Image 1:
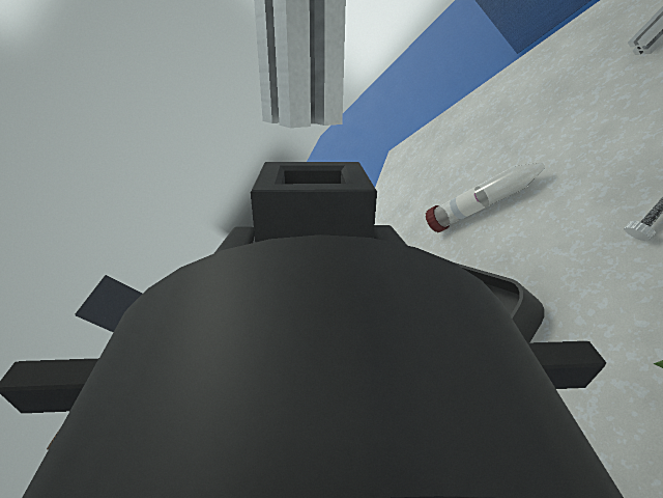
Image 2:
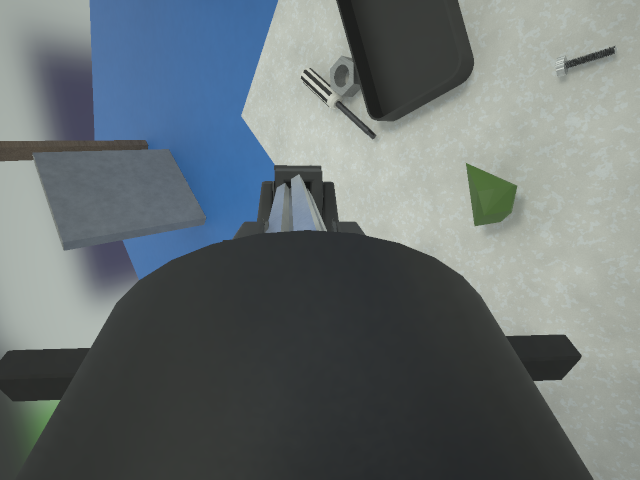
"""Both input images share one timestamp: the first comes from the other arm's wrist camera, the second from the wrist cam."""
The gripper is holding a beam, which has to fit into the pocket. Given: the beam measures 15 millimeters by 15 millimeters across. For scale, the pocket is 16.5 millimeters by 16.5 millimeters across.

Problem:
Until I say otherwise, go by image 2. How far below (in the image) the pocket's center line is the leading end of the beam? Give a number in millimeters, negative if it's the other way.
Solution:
-3.7
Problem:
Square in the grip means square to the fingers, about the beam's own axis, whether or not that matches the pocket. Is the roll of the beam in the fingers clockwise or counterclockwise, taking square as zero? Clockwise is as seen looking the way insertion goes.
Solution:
counterclockwise
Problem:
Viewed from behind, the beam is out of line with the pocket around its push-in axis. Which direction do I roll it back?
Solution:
Clockwise
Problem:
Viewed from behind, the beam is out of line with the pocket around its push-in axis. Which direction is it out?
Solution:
Counterclockwise
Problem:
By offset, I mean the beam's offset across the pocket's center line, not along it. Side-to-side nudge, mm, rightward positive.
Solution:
2.8 mm
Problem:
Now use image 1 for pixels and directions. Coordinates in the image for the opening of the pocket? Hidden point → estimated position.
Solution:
[313, 173]
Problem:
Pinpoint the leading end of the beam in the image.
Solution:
[301, 122]
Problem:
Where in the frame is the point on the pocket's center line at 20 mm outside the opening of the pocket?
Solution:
[312, 90]
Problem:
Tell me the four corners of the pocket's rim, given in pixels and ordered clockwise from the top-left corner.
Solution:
[284, 166], [341, 166], [347, 182], [280, 182]
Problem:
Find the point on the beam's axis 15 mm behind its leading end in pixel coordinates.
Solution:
[300, 56]
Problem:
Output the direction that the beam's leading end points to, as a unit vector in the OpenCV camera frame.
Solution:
[-0.02, 0.89, 0.46]
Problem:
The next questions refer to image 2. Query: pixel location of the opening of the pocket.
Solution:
[299, 194]
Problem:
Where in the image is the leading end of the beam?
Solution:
[294, 192]
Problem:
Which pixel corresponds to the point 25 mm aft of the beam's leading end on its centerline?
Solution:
[295, 199]
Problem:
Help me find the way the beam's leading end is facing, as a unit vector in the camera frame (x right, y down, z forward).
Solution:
[-0.09, -0.29, 0.95]
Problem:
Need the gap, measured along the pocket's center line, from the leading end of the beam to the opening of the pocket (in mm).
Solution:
12.4
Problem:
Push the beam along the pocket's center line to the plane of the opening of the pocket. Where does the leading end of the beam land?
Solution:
[294, 189]
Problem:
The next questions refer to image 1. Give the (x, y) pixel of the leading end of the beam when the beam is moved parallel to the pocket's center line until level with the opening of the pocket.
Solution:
[302, 170]
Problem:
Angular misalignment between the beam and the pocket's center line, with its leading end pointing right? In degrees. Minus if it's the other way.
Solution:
0.0
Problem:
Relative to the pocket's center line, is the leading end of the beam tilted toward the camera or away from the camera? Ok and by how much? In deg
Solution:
0.0°
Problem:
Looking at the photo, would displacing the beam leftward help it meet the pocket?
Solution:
No
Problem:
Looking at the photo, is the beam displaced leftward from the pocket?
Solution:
Yes
